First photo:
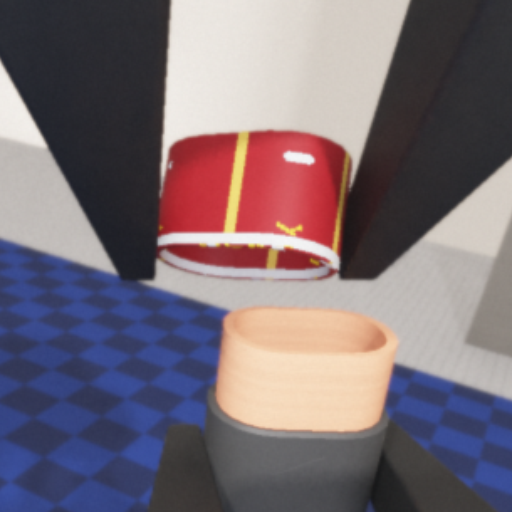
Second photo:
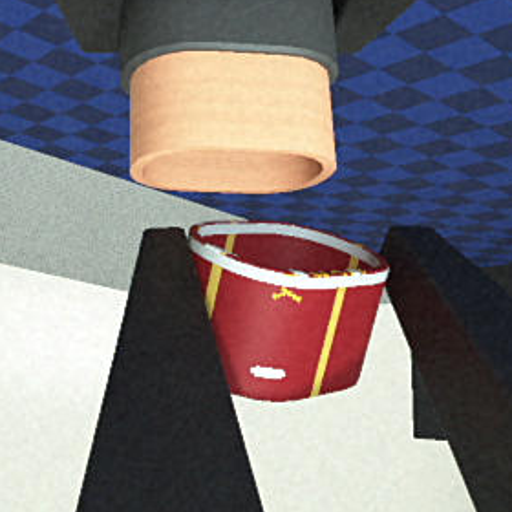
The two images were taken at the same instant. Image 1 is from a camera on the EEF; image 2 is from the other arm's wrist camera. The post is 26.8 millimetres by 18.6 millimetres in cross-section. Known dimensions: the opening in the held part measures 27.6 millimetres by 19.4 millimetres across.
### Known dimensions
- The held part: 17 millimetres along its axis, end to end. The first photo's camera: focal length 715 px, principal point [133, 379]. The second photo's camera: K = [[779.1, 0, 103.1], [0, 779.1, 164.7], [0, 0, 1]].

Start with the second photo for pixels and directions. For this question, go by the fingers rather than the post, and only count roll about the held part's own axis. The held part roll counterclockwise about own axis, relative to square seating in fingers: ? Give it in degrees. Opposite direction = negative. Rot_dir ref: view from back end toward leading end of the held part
-28.6
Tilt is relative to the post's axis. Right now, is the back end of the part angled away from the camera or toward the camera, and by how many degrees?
Away from the camera, 27.8 degrees
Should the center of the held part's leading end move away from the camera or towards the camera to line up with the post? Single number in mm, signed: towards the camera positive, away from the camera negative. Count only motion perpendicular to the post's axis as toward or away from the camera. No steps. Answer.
10.9
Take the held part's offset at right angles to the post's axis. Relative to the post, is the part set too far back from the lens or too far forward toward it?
Too far back from the lens, 10.9 mm.
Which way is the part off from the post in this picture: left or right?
right
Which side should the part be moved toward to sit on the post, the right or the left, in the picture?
left
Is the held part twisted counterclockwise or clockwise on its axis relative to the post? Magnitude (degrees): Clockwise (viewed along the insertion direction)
Clockwise, 32.0°
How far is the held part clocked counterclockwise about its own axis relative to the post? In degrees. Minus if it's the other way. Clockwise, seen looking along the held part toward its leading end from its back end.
-32.0
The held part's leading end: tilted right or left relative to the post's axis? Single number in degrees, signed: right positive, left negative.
15.5
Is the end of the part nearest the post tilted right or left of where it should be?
right
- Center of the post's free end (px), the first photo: [309, 329]
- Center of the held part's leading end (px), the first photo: [242, 264]
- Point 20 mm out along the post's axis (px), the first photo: [331, 202]
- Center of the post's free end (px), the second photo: [231, 172]
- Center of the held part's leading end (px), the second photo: [289, 244]
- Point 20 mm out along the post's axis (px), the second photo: [237, 325]
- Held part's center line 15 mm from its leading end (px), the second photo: [266, 342]
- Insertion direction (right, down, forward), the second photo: [0.01, -0.95, 0.32]
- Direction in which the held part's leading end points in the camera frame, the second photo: [0.18, -0.96, -0.20]
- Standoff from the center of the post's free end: 7.6 mm
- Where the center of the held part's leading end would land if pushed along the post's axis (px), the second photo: [286, 192]
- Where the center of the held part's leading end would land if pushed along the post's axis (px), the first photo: [237, 307]
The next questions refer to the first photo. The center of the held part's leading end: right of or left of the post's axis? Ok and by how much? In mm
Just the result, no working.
Left, 11.8 mm
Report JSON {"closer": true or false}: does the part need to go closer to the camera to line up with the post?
{"closer": true}
